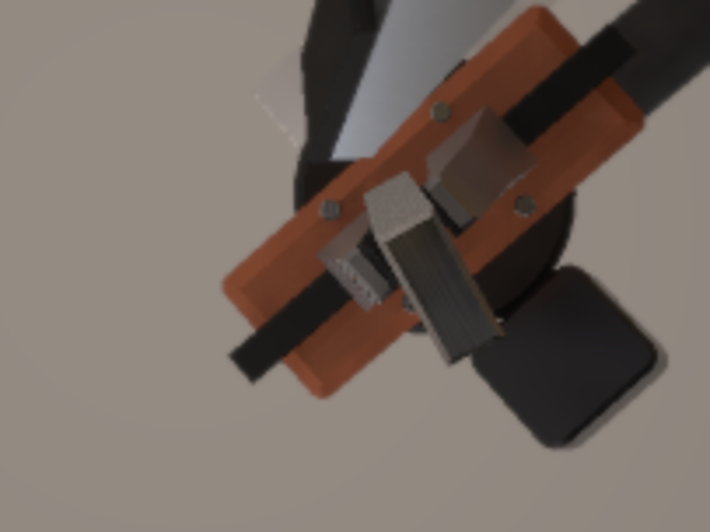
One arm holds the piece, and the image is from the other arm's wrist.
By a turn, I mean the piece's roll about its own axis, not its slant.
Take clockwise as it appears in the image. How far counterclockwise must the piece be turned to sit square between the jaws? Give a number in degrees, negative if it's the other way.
12.6
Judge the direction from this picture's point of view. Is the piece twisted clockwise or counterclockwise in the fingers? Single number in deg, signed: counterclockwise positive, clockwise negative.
-12.6
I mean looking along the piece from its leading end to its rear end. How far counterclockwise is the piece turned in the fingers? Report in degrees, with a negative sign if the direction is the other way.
-12.6
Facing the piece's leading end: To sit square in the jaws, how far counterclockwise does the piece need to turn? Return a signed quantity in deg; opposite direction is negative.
12.6
